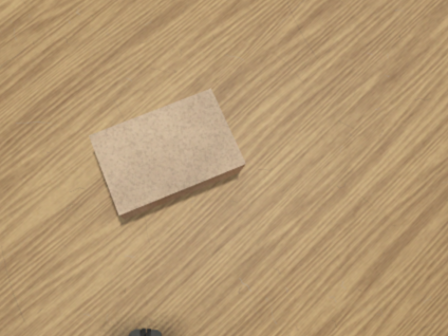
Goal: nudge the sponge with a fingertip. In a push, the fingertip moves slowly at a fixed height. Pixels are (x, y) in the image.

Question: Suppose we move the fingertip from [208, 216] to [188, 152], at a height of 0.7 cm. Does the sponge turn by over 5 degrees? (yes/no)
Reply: yes
